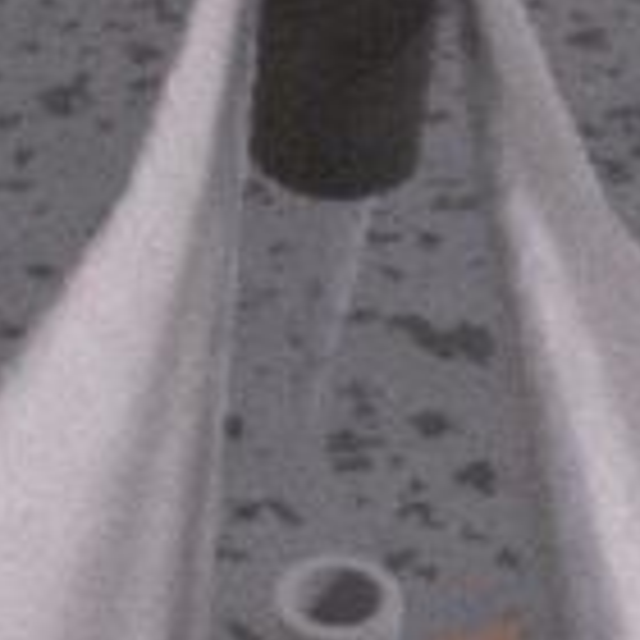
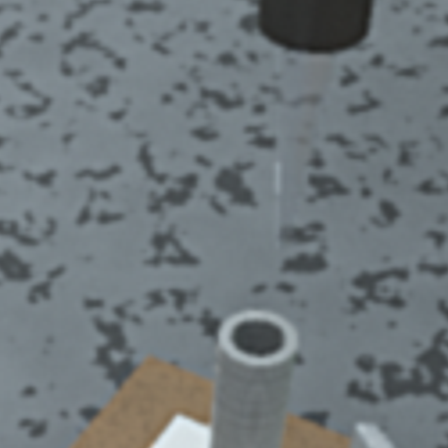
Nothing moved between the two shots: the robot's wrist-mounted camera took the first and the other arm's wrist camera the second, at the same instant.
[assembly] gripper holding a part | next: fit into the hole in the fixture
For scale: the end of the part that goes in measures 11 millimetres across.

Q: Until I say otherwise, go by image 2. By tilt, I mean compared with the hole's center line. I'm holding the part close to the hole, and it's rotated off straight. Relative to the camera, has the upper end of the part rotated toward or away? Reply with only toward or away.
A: away

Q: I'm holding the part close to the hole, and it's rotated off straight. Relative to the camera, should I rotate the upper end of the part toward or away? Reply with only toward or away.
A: toward

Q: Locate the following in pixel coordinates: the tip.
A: [281, 245]

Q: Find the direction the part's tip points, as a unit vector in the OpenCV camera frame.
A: [-0.02, 0.73, 0.69]

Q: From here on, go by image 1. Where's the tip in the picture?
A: [304, 424]

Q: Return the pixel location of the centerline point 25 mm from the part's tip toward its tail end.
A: [321, 261]

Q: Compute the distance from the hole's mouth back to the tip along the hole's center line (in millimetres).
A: 26.6 mm

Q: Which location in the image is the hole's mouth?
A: [338, 596]

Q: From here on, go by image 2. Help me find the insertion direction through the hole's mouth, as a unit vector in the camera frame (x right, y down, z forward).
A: [0.01, 0.64, 0.77]

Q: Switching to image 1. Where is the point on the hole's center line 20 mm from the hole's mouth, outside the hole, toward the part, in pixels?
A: [340, 476]

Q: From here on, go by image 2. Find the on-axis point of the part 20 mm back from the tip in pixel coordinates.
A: [296, 144]

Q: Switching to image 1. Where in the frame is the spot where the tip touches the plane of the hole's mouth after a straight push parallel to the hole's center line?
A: [303, 587]

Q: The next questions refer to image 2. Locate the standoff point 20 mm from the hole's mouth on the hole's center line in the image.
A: [268, 258]

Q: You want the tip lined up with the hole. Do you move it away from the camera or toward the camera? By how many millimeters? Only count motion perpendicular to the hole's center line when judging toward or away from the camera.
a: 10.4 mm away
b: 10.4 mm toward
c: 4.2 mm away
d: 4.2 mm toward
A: c

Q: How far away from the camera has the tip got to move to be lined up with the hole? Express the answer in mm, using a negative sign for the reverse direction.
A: +4.2

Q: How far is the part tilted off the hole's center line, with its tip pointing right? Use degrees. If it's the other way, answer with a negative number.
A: 0

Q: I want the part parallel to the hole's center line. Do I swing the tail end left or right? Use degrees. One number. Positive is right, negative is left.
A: 0

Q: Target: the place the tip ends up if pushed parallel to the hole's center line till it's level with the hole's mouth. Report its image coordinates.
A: [267, 352]

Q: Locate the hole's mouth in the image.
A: [258, 337]

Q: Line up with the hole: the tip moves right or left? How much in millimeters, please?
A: left, 2.2 mm

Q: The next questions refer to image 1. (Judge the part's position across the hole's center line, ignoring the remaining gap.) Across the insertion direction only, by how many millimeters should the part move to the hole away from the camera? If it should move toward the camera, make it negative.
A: -1.7 mm

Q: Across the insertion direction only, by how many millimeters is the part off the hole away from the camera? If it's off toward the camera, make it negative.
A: +1.7 mm
